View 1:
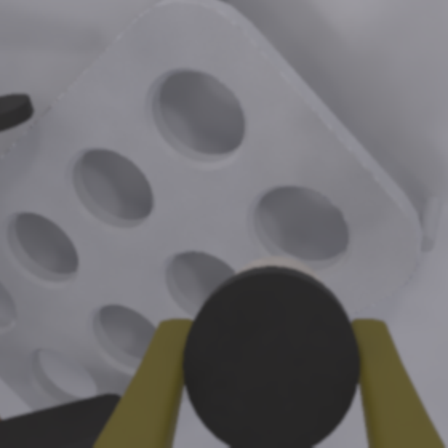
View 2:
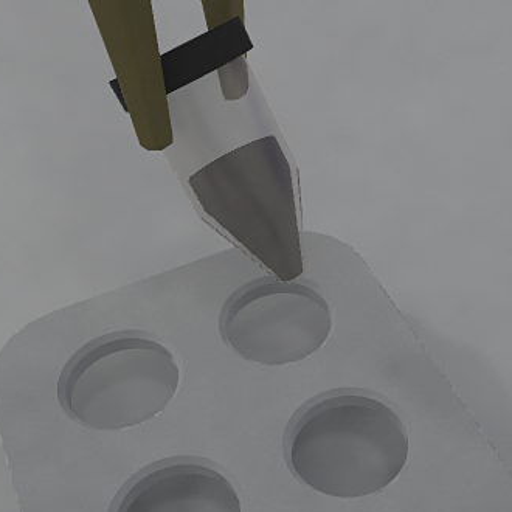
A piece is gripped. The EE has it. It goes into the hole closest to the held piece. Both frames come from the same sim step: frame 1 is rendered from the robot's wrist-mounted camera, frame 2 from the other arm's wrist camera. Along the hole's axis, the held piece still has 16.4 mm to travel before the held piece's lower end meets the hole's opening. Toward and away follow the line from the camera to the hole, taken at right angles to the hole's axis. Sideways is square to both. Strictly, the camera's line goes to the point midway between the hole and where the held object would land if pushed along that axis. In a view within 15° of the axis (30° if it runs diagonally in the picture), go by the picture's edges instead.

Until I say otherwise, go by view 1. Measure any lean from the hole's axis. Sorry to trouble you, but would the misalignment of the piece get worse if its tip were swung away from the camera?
Yes
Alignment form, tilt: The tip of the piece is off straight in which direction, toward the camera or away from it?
The tip is off straight by 34.2° away from the camera.
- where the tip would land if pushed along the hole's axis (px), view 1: [297, 251]
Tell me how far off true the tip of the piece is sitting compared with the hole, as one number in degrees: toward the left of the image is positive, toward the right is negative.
4.0°
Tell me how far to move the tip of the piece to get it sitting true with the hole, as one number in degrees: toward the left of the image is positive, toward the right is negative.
-4.0°
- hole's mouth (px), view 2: [277, 317]
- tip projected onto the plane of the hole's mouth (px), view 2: [300, 323]
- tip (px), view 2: [294, 278]
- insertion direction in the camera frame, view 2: [0.01, 0.59, 0.81]
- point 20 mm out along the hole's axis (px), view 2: [268, 261]
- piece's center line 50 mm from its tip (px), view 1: [271, 356]
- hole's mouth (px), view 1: [298, 232]
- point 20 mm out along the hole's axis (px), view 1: [273, 283]
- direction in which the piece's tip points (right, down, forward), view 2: [0.41, 0.80, 0.43]
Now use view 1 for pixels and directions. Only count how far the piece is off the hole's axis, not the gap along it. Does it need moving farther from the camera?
No.
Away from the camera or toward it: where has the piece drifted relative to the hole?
Away from it
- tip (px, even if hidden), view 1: [277, 292]
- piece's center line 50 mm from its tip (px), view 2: [184, 68]
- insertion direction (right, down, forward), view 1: [0.32, -0.38, 0.87]
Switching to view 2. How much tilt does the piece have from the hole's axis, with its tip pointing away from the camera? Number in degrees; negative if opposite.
-29.2
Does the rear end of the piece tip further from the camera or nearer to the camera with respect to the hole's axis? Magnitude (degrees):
further, 29.2°
